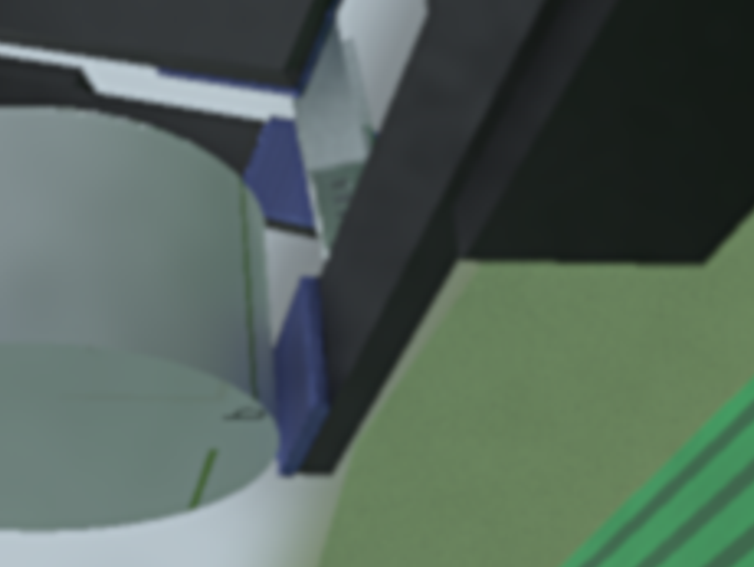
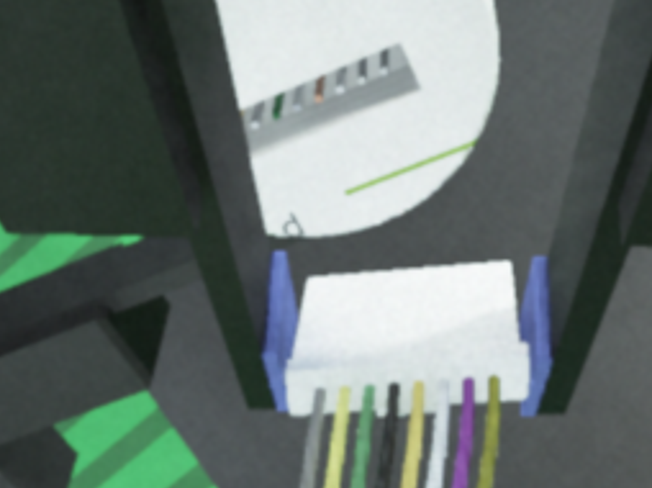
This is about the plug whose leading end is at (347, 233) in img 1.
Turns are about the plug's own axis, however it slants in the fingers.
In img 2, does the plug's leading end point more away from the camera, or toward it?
away
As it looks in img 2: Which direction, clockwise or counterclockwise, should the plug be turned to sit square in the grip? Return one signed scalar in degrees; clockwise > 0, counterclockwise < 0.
7
